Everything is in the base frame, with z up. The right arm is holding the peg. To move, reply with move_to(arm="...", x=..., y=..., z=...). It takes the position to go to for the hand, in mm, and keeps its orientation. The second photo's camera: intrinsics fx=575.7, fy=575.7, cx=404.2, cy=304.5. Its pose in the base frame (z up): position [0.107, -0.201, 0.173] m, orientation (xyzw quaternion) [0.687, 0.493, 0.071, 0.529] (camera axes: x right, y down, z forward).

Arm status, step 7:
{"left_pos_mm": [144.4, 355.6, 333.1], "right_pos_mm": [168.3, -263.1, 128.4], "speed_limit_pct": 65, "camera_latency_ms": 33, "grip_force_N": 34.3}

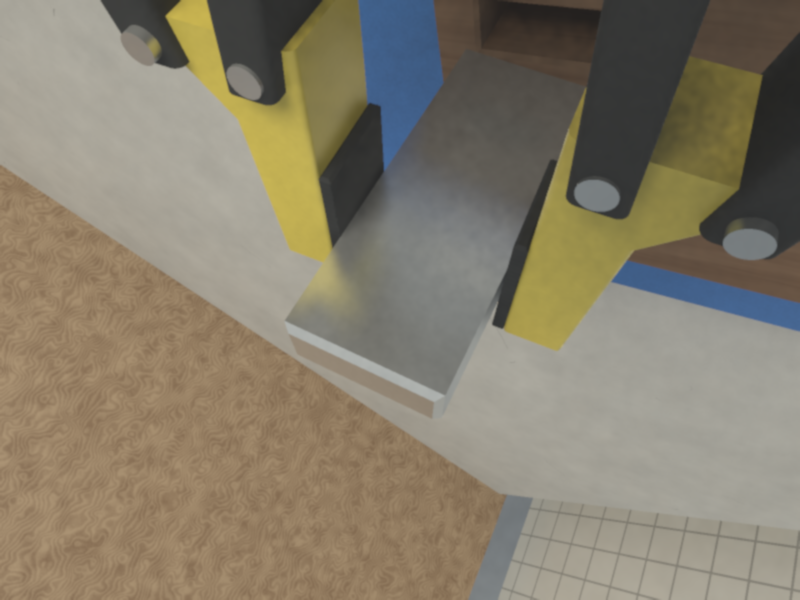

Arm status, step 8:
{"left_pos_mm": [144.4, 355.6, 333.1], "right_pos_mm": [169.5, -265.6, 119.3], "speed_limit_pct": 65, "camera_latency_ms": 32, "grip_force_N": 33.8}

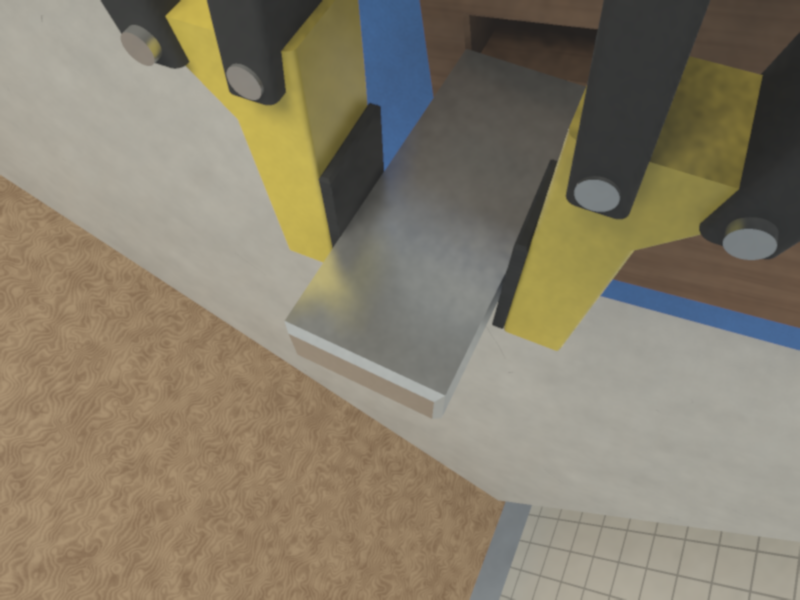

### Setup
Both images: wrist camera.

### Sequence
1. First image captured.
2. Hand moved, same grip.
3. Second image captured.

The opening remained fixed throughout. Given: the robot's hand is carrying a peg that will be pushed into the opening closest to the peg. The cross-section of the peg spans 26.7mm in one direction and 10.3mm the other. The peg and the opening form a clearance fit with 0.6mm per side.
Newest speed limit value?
65%
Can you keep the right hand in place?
move_to(arm="right", x=169.5, y=-265.6, z=119.3)
